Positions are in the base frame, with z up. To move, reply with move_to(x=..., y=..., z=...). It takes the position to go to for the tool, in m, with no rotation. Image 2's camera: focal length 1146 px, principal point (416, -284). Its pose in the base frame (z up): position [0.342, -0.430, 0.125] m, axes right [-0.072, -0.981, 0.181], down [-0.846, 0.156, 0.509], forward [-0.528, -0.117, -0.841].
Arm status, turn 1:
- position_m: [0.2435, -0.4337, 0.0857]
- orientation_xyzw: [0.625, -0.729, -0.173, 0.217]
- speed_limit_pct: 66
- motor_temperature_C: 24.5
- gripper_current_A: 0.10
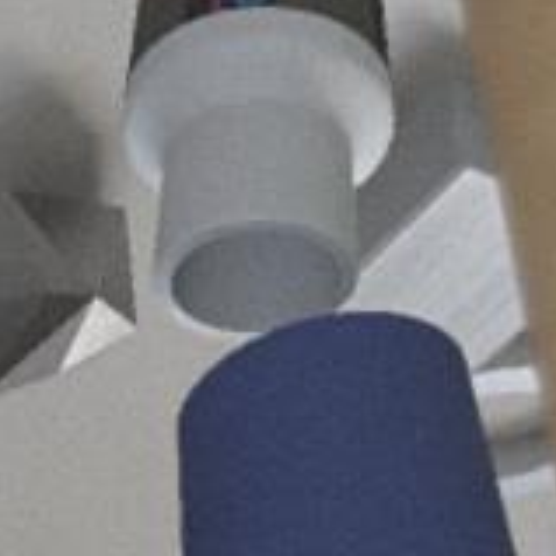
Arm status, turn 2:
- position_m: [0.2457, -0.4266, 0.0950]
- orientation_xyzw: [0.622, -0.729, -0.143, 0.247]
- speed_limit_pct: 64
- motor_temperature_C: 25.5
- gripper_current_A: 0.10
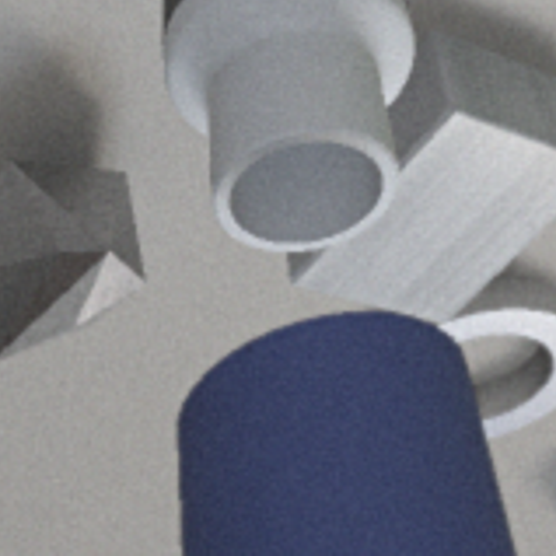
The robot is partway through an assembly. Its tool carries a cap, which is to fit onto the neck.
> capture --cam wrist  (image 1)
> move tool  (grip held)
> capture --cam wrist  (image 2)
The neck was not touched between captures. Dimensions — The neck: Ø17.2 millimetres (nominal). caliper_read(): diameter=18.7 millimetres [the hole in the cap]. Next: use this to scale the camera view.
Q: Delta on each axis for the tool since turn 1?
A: [0.0022, 0.0071, 0.0093]
